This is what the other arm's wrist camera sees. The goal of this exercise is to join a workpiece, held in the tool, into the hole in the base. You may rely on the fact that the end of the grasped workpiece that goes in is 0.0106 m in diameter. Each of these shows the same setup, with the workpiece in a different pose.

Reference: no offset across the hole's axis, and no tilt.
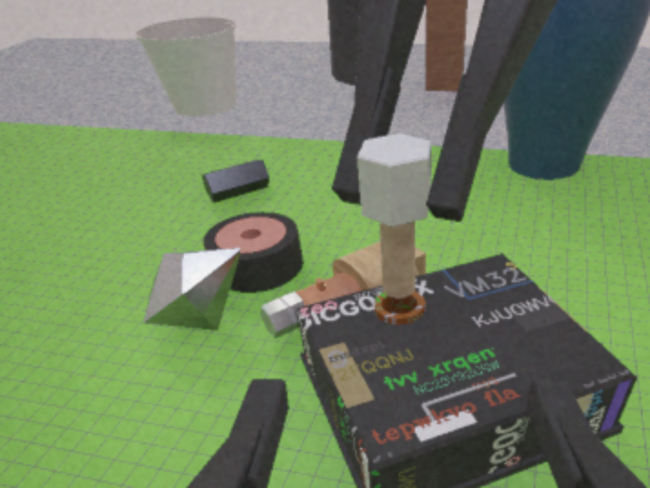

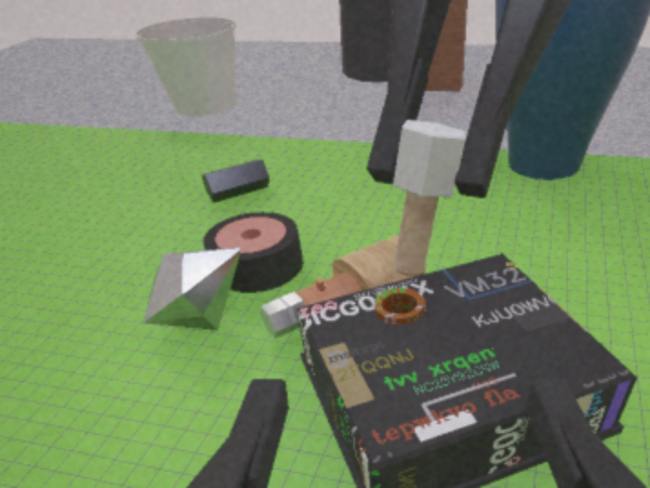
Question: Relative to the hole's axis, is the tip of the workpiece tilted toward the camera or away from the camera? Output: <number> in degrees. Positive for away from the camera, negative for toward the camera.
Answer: -10
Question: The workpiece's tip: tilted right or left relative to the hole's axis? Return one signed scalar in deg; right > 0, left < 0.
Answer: -11

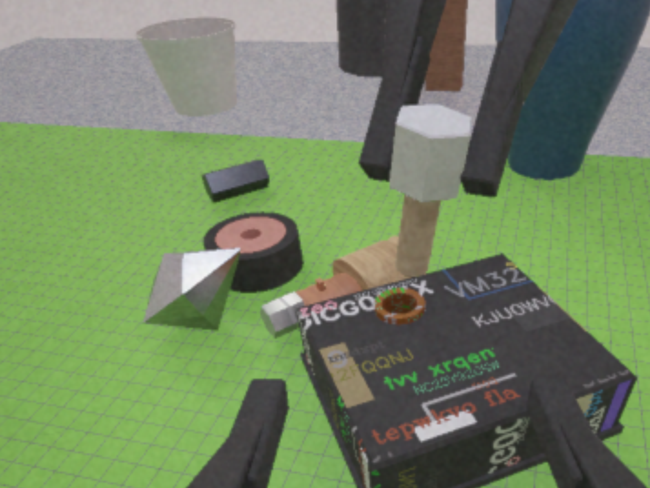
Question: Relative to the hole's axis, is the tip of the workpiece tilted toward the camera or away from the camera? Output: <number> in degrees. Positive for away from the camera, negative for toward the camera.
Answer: 3
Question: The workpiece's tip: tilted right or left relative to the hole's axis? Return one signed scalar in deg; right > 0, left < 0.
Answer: -8

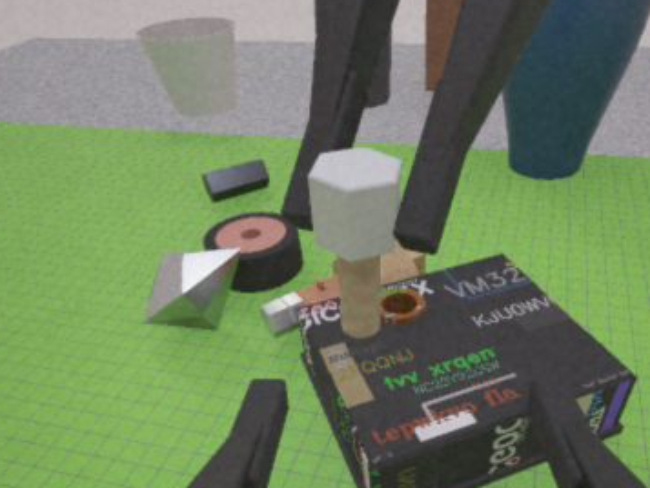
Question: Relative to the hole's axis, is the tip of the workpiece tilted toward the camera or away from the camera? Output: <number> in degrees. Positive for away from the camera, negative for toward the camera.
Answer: 2
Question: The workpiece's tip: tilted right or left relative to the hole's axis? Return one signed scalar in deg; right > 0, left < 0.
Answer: -3

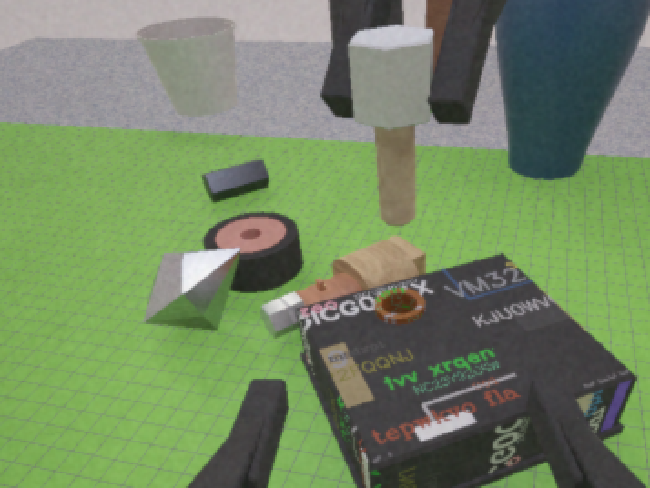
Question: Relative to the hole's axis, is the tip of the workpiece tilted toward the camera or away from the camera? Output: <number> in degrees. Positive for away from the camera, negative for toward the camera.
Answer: 0
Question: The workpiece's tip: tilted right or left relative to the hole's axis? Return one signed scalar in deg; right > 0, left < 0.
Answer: 0

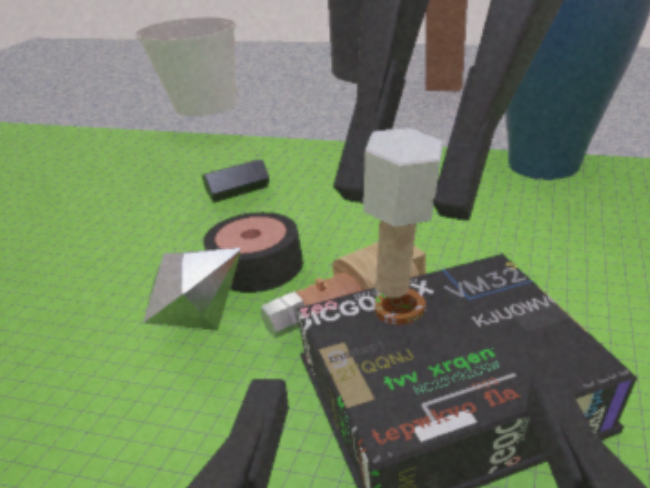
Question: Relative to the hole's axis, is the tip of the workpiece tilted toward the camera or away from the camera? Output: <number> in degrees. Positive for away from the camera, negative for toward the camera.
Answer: 3
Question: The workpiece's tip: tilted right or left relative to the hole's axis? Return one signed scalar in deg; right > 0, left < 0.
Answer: -6

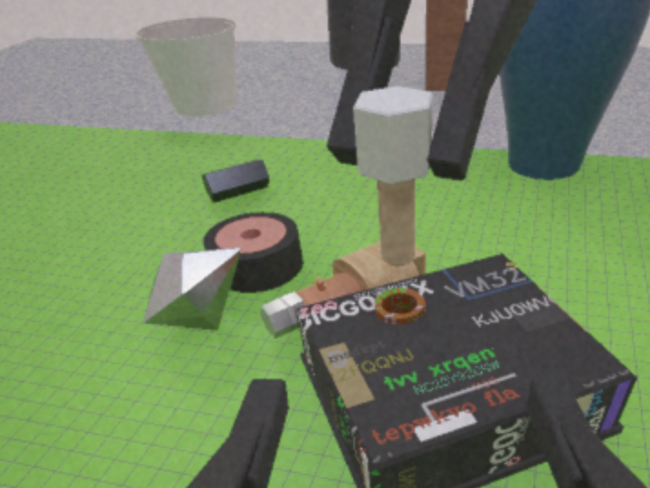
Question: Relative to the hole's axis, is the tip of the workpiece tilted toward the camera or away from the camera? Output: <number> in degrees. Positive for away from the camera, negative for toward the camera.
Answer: 0
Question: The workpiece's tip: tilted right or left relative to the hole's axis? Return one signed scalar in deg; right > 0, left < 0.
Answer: 0

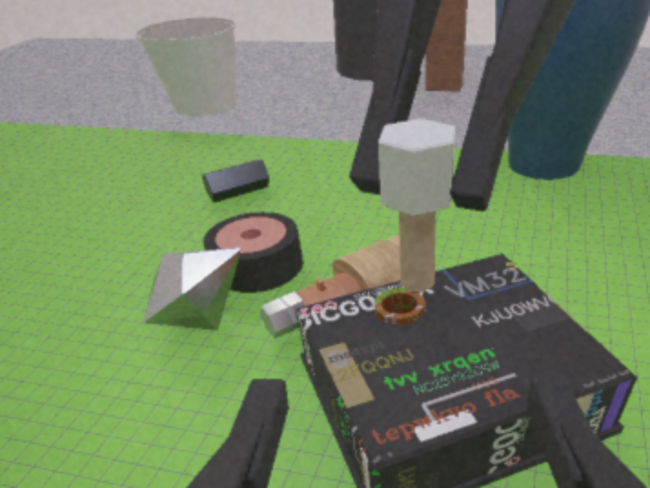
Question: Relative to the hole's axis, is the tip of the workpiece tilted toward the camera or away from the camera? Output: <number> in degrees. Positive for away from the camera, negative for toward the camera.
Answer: 0
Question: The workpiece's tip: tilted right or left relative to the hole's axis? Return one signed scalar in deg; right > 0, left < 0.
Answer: 0
